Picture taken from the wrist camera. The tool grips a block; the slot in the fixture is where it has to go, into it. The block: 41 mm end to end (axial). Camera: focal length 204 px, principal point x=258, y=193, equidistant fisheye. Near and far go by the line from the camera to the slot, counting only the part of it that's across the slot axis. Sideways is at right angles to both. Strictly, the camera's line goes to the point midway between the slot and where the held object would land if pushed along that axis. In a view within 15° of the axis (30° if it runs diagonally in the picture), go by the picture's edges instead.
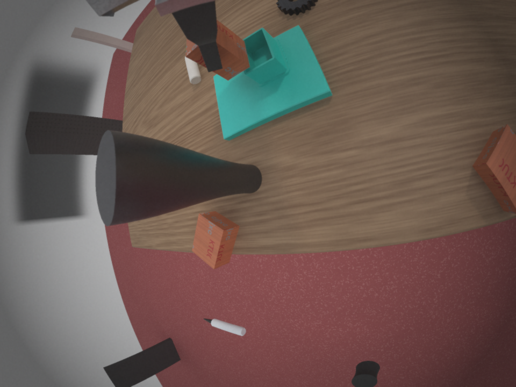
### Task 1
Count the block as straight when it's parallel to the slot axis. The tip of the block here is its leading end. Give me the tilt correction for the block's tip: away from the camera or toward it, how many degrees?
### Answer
Away from the camera, 4.2°
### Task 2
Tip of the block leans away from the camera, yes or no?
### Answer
No
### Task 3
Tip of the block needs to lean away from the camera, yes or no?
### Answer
Yes
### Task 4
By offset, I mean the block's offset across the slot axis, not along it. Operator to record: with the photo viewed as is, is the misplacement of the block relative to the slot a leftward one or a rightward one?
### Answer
Leftward
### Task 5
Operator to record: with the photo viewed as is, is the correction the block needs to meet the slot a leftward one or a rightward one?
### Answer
Rightward
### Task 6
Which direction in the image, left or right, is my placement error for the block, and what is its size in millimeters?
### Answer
Left, 14.9 mm
